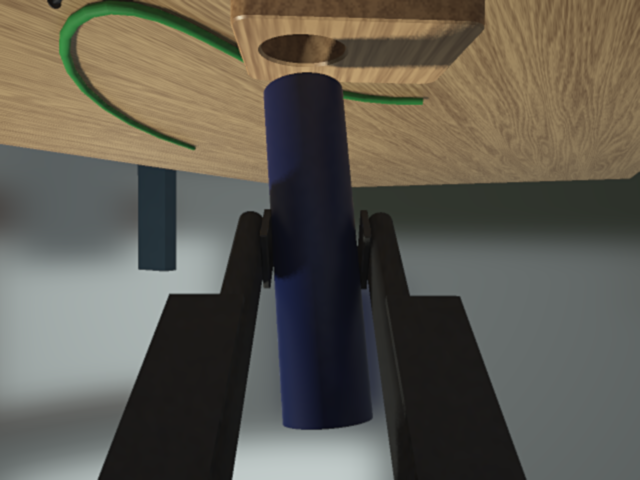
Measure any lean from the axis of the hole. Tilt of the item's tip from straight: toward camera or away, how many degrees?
Away, 13°
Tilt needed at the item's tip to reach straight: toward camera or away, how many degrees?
Toward, 13°
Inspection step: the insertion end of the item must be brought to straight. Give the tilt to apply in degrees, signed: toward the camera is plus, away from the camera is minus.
13°
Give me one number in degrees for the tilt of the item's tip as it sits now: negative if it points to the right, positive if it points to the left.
+4°
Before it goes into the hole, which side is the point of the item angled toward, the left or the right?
It's angled toward the left.
